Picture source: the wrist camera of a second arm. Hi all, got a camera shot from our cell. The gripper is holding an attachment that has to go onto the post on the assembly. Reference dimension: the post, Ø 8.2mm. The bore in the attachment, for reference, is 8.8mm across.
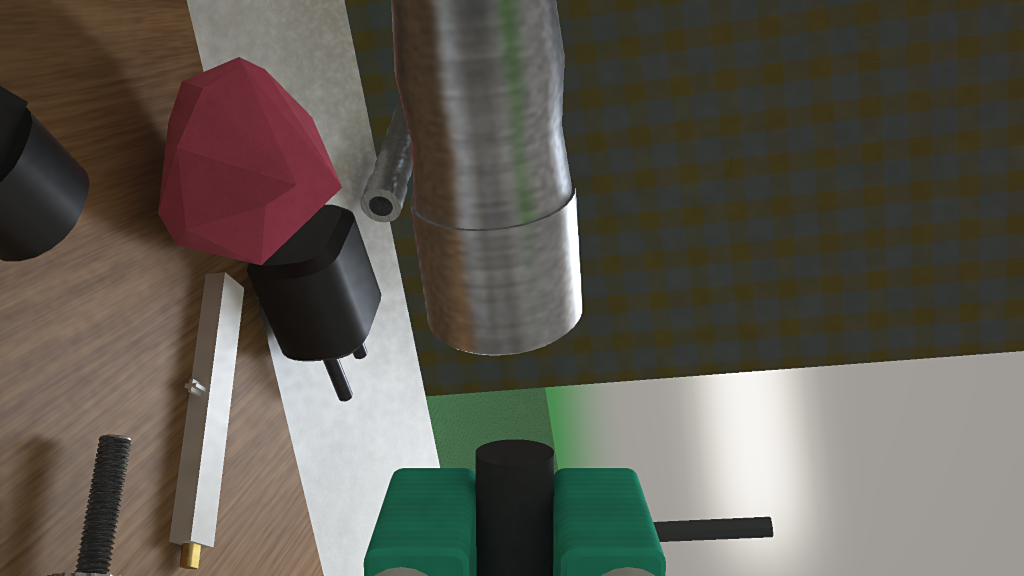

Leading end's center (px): (505, 313)
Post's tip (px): (514, 452)
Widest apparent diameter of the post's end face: 79 px
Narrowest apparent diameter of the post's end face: 26 px
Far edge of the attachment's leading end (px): (503, 275)
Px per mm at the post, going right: 9.7
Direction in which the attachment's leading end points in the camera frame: [0.08, 0.86, 0.50]
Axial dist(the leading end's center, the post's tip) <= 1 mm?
No
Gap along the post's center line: 15.3 mm
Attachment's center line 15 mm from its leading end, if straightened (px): (504, 156)
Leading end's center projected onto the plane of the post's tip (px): (505, 464)
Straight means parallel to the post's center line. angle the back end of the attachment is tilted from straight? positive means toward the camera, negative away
+21°
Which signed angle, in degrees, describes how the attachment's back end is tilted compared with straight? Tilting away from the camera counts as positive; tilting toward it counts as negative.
-21°
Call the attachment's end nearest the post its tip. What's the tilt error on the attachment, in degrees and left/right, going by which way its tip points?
5° right
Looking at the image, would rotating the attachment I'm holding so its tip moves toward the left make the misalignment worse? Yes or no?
No
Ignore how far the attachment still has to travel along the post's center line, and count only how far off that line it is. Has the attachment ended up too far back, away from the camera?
No
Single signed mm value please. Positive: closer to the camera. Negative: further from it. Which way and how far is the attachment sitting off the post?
3.7
